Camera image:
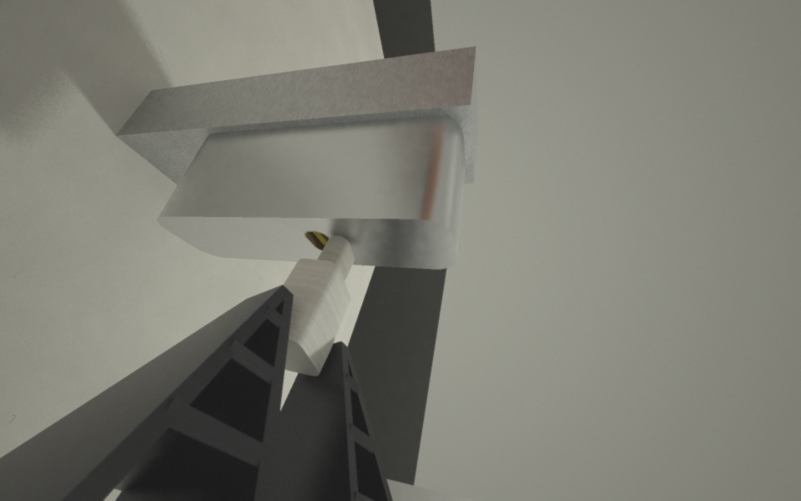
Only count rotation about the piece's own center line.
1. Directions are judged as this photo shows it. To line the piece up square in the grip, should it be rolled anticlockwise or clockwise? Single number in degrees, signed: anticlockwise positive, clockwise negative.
21
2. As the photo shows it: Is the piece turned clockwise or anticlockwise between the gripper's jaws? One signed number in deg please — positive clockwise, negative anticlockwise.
21
